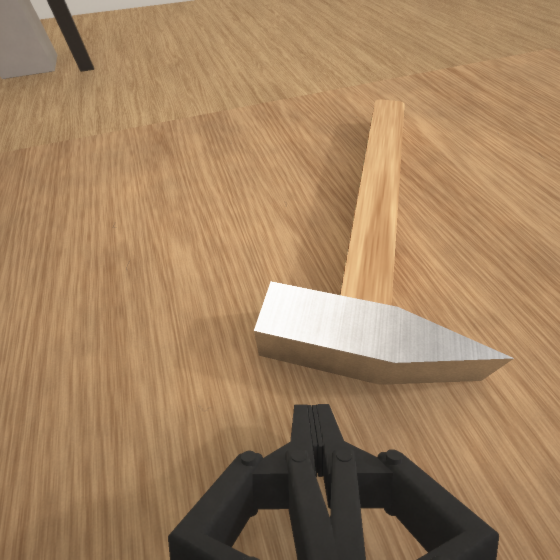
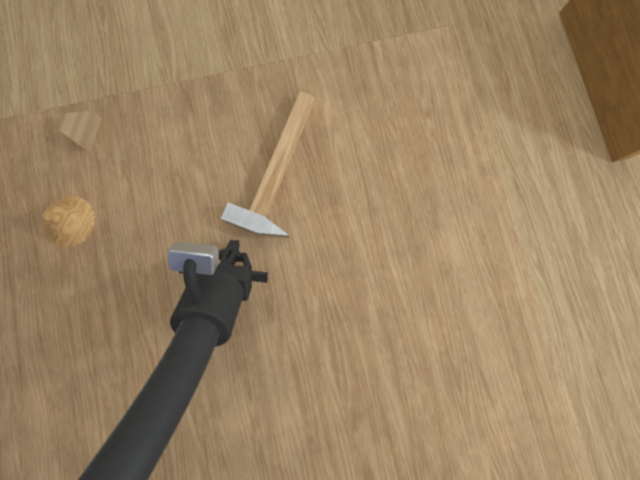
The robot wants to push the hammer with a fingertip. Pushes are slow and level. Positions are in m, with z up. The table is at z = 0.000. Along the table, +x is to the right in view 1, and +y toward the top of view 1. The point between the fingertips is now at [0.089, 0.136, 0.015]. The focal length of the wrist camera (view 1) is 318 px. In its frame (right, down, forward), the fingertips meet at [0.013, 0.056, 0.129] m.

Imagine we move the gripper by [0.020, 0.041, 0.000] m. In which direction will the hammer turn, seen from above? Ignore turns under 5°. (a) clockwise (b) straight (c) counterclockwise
b

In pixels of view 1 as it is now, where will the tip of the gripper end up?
[348, 327]

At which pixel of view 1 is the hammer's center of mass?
[355, 313]
